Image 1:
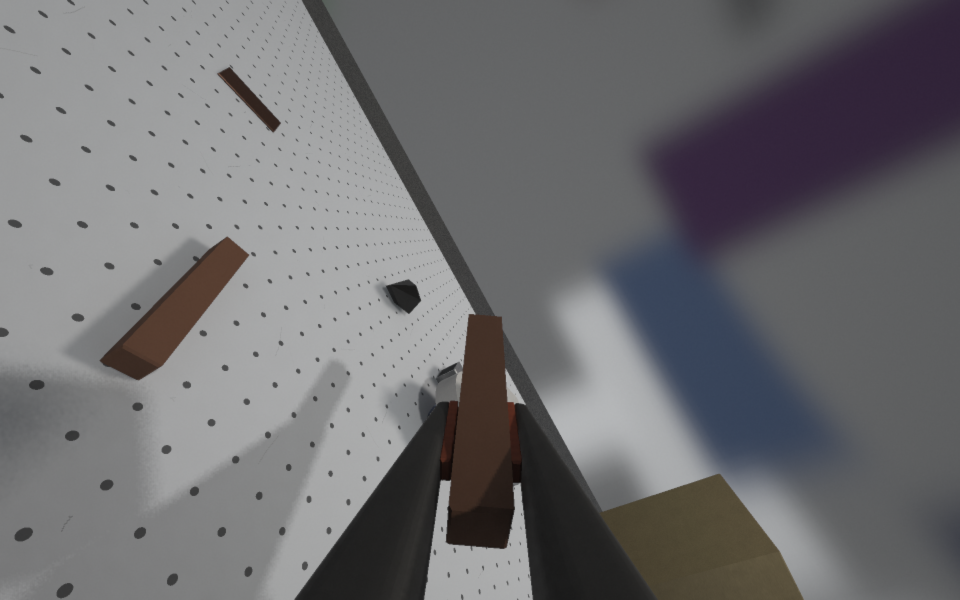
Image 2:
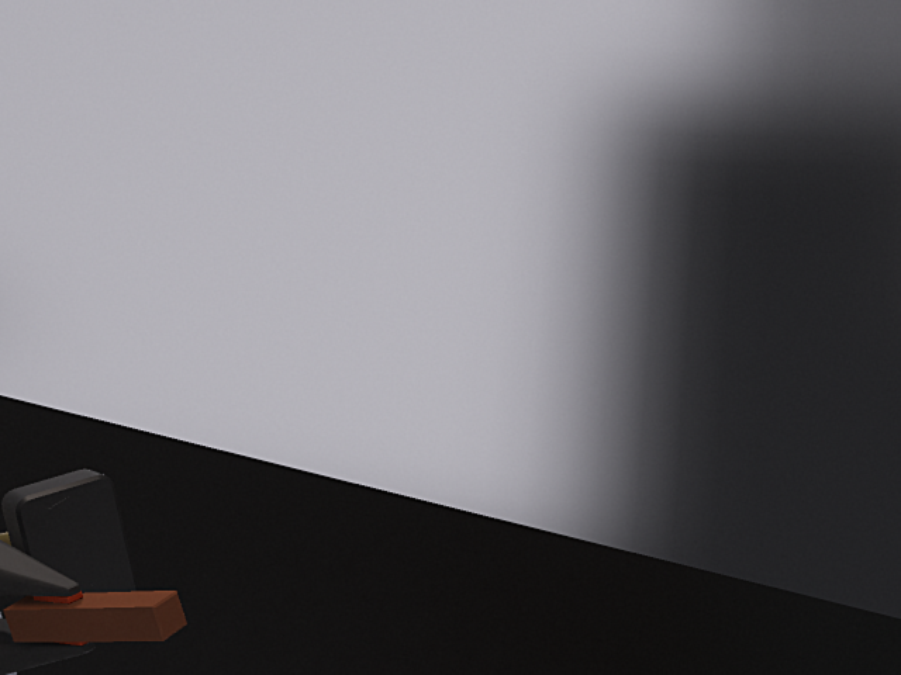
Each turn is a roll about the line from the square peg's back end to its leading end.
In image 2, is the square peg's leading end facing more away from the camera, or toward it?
Toward
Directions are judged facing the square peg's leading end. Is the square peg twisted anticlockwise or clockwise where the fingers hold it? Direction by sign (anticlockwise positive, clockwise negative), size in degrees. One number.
4
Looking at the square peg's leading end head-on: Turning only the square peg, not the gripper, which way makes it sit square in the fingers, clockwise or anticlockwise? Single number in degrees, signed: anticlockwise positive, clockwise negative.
-4
